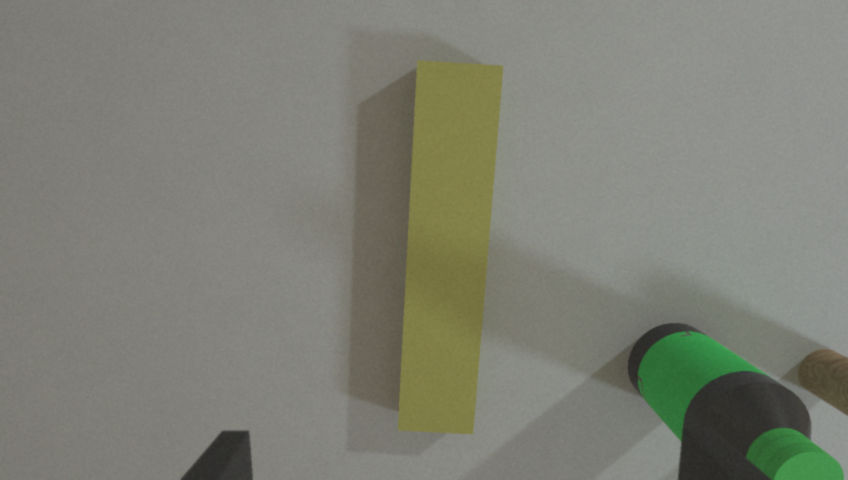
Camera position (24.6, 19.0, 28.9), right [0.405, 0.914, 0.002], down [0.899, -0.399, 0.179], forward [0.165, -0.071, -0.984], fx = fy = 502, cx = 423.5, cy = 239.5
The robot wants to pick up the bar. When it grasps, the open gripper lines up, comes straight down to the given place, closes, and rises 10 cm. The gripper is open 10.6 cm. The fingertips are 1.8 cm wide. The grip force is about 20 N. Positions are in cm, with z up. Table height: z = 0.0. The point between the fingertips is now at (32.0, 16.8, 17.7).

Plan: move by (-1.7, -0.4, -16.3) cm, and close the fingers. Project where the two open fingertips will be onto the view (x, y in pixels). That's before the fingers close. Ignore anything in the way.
(328, 262) and (517, 260)

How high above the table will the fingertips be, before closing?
1.3 cm

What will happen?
It's held firmly, and lifts cleanly.

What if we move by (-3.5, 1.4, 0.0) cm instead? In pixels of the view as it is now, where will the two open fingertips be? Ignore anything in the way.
(235, 318) and (687, 314)

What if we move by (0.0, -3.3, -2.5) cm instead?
(182, 453) and (534, 450)

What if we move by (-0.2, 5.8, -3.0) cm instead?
(457, 325) and (814, 322)
